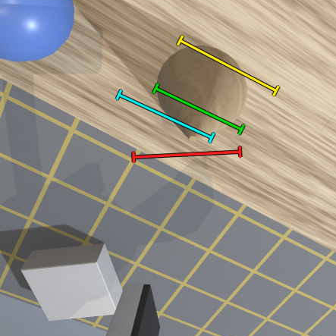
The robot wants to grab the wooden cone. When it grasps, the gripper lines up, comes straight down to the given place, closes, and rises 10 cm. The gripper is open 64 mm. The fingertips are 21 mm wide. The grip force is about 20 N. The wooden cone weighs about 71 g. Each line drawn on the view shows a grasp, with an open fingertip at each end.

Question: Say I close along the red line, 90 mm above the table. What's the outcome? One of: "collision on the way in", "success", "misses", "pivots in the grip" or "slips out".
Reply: misses
